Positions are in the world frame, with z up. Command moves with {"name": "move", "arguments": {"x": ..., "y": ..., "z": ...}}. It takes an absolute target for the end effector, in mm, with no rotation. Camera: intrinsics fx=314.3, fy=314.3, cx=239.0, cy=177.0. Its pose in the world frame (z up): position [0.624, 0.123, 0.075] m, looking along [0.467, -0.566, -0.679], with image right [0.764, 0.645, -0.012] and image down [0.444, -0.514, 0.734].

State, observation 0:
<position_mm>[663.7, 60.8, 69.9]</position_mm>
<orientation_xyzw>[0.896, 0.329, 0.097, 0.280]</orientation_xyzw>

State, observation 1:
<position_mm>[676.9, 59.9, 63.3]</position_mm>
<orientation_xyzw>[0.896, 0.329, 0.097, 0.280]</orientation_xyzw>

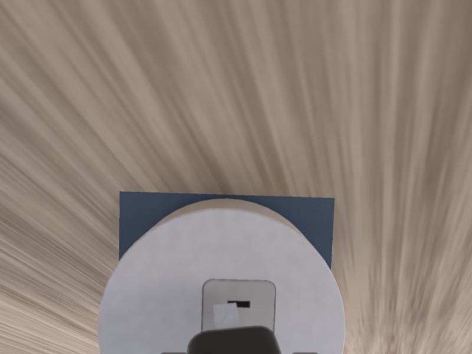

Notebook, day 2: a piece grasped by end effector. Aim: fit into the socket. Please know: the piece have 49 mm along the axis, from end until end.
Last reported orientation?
[0.896, 0.329, 0.097, 0.280]
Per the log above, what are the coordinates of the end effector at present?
[676.9, 59.9, 63.3]
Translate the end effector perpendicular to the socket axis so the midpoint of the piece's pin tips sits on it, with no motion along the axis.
{"name": "move", "arguments": {"x": 681.7, "y": 60.2, "z": 65.9}}
